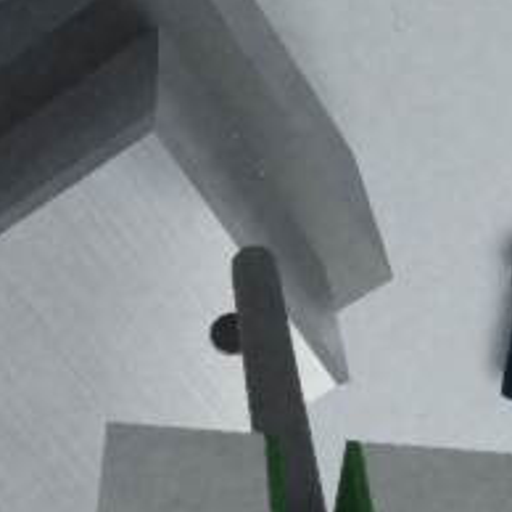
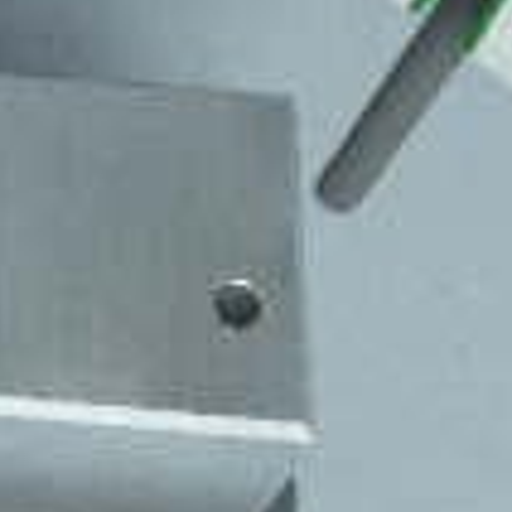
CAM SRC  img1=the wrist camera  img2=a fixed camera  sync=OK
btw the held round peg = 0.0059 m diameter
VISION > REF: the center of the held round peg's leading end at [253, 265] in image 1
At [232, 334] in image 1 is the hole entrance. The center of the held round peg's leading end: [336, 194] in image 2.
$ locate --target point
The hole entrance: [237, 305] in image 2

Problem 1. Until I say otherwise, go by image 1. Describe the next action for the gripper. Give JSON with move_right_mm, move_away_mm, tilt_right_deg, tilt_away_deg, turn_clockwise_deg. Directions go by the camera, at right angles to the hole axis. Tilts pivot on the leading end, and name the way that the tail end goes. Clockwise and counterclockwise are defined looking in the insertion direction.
{"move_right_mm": -3.6, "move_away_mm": 14.8, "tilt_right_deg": -1, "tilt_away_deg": 0, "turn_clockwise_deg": 0}
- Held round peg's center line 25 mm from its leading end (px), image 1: [269, 363]
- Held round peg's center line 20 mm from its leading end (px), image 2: [386, 122]
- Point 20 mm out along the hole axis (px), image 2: [279, 236]
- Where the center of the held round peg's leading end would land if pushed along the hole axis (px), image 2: [313, 229]
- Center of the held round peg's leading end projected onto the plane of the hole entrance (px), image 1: [249, 231]
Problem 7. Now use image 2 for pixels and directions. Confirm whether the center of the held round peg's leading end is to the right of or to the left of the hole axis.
Right
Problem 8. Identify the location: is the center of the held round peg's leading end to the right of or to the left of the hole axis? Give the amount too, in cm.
1.1 cm right
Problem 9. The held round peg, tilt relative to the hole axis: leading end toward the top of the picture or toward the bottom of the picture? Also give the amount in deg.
1° up
